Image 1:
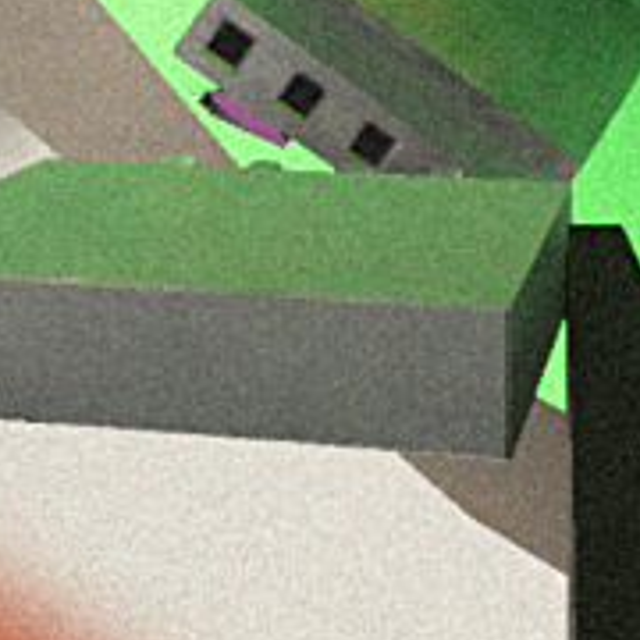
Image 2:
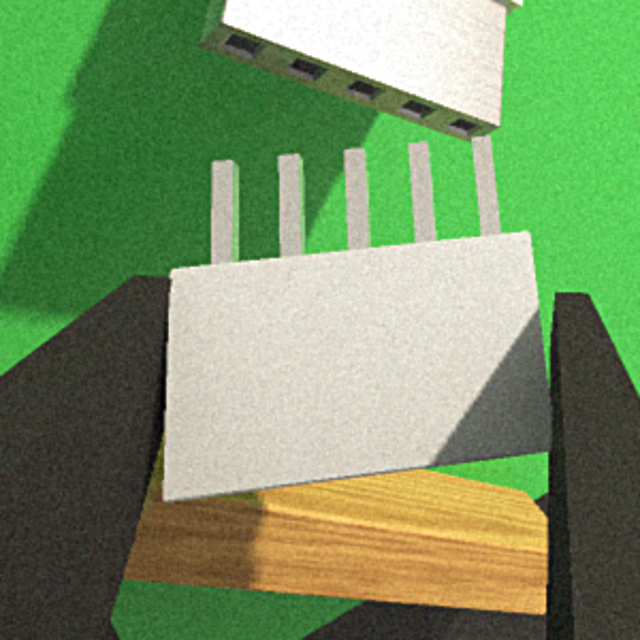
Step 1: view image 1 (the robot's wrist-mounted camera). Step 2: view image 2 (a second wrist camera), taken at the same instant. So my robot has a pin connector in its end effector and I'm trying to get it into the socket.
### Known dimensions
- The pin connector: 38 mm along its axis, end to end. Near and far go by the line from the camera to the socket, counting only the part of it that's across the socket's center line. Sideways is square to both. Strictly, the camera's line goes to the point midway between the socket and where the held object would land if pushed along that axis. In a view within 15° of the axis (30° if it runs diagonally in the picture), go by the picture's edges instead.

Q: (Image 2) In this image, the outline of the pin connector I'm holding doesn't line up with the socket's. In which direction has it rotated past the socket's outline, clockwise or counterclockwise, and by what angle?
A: Counterclockwise, 37.4°.
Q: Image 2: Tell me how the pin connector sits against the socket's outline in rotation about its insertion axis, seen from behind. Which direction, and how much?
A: Counterclockwise, 37.4 degrees
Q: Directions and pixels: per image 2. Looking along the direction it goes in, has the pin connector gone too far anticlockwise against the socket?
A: Yes
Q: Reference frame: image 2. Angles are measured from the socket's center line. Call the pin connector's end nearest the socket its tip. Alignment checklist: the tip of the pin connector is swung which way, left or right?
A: left
